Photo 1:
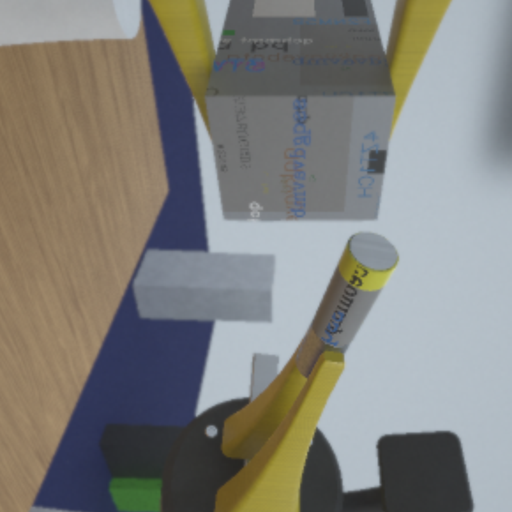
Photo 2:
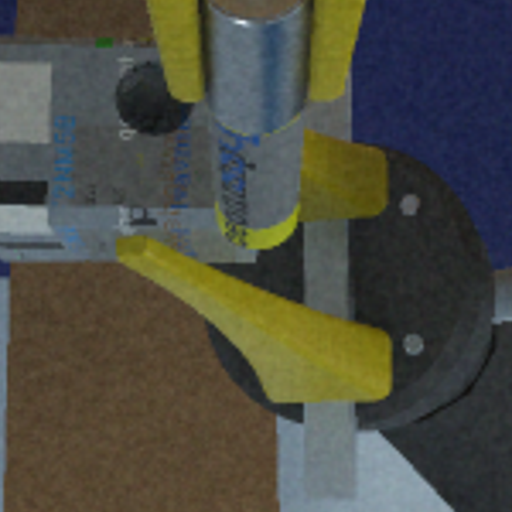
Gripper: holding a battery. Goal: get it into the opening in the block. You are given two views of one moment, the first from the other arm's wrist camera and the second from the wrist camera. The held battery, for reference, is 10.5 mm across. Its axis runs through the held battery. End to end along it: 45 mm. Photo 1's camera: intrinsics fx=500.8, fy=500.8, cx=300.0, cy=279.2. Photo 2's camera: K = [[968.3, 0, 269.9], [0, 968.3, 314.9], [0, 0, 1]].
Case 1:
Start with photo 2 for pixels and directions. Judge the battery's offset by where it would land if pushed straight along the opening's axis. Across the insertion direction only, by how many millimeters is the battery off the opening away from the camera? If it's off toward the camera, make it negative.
-19 mm
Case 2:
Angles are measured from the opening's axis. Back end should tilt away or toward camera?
toward
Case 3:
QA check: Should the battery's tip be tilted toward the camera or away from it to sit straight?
The tip should be tilted 13° away from the camera.
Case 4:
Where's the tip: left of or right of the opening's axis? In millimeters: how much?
Right, 13 mm
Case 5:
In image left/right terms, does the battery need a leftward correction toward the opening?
Yes
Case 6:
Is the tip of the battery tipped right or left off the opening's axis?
Right
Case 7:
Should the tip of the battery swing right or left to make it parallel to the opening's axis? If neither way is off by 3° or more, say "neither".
neither
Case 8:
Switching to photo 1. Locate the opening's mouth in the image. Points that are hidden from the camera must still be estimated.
(280, 178)
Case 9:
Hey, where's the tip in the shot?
(373, 250)
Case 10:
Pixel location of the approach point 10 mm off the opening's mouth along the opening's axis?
(281, 217)
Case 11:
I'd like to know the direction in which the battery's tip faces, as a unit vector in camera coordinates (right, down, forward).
[0.23, -0.62, -0.75]
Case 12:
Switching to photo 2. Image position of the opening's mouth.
(154, 97)
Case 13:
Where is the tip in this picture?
(257, 214)
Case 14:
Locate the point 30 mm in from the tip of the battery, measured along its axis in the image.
(256, 72)
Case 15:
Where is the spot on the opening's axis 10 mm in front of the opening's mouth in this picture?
(149, 68)
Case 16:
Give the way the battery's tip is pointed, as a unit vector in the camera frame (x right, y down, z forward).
[-0.01, 0.38, 0.92]
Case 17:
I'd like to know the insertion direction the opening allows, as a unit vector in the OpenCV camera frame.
[-0.06, 0.16, 0.99]
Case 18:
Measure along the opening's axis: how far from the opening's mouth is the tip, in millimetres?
6 mm
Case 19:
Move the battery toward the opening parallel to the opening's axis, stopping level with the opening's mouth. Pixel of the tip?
(254, 226)
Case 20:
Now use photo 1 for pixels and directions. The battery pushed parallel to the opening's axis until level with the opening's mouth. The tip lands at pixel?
(377, 225)
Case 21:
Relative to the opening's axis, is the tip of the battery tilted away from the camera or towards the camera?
Towards
